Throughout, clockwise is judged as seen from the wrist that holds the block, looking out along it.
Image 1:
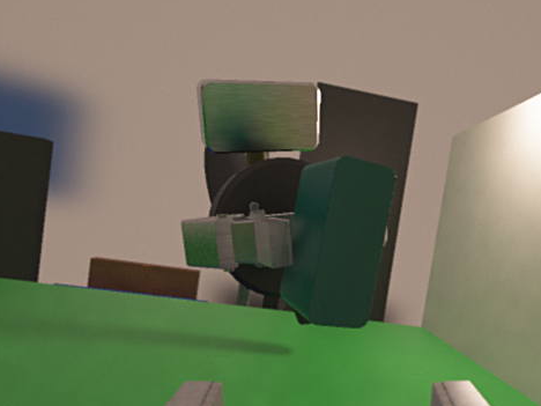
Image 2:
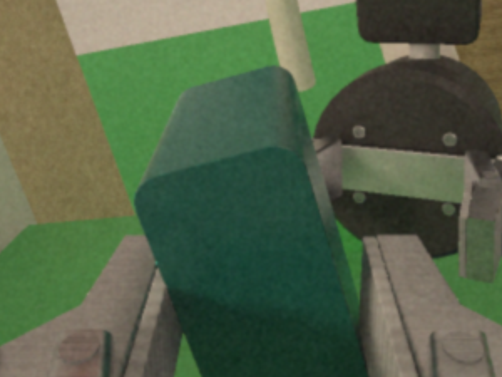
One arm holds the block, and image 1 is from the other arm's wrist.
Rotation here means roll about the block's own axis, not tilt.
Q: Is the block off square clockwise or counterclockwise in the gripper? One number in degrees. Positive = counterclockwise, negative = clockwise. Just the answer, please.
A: 16
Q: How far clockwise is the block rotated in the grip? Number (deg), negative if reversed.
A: -16
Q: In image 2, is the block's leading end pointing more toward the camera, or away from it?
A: Away
